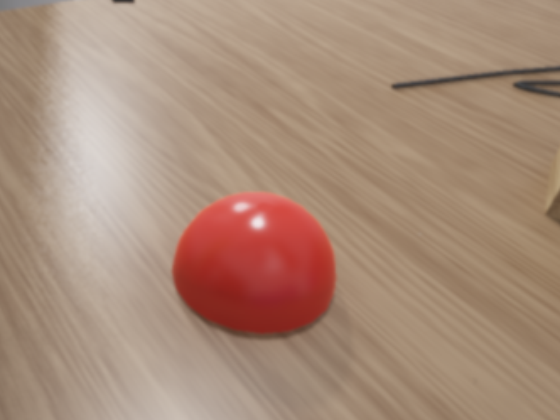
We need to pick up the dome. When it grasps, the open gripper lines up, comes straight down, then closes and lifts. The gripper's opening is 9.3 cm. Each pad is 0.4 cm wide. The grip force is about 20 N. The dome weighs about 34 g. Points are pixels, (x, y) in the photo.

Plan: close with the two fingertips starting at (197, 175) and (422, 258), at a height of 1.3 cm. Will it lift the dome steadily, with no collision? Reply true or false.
false
